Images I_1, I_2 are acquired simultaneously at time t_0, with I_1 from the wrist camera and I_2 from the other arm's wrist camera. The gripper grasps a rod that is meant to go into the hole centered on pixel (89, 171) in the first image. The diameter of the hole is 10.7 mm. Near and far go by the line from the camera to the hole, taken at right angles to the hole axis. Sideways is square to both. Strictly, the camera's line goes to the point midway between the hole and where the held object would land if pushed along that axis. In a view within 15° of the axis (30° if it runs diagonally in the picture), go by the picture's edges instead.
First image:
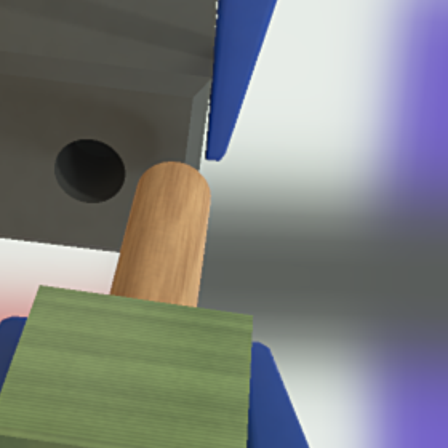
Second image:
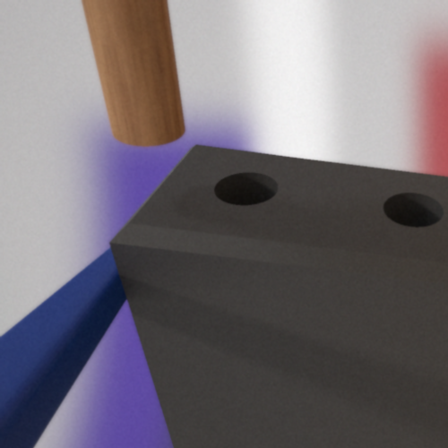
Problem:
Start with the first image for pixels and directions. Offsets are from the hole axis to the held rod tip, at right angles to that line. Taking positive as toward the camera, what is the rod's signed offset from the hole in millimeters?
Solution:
+5.1 mm
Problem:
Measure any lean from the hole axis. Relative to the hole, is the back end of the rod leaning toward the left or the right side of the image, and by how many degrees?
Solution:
Toward the left side, 2 degrees
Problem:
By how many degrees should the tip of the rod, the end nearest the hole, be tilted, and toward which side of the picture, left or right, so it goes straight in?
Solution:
2° to the left
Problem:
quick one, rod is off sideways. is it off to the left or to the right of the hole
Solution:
to the right
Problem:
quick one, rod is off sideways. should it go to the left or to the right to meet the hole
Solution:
to the left
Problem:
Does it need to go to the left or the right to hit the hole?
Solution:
left
